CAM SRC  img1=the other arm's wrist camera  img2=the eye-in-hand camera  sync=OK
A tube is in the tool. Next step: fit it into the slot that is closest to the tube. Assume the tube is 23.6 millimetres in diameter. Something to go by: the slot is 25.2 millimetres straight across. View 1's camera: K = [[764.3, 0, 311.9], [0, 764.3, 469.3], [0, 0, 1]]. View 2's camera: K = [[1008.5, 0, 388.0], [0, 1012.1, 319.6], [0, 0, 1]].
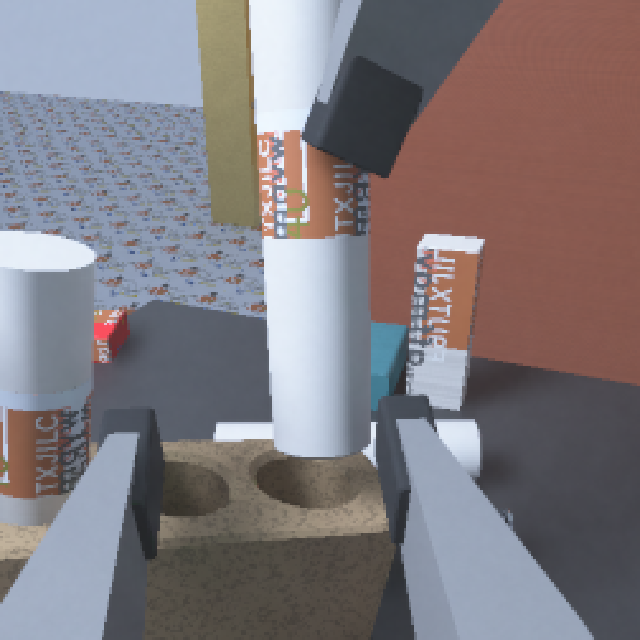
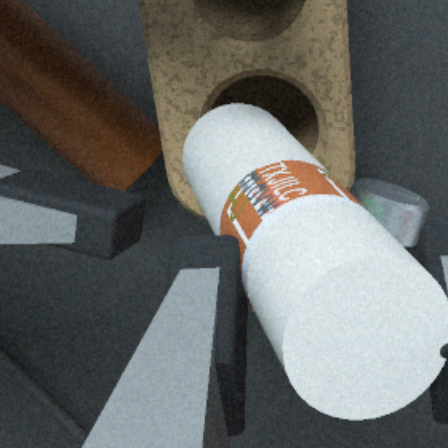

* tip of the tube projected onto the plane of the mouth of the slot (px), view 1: [313, 488]
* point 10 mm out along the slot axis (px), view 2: [262, 149]
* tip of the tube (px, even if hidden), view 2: [237, 157]
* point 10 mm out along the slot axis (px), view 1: [312, 442]
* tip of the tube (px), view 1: [322, 445]
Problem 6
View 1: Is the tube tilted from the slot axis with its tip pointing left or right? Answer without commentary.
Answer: right
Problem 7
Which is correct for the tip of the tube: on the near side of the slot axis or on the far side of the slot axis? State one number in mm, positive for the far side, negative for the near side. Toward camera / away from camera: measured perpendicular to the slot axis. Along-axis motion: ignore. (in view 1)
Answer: -4.7
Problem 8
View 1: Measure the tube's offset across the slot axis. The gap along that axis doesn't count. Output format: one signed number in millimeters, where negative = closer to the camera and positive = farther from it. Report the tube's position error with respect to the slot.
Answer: -4.7
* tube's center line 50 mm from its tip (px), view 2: [289, 229]
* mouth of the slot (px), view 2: [263, 132]
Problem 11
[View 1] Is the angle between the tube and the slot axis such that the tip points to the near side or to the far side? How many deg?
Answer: near side, 10°
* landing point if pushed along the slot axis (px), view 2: [239, 135]
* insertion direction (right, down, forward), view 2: [-0.07, -0.53, 0.84]
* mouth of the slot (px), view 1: [305, 476]
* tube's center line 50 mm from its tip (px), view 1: [315, 229]
